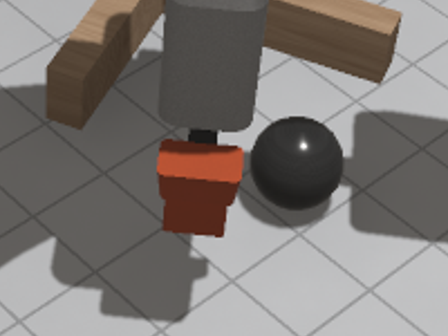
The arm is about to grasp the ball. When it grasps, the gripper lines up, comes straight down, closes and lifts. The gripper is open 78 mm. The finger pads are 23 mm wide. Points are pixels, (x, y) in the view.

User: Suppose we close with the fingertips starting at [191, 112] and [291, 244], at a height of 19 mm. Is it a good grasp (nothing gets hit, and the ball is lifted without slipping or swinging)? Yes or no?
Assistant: No
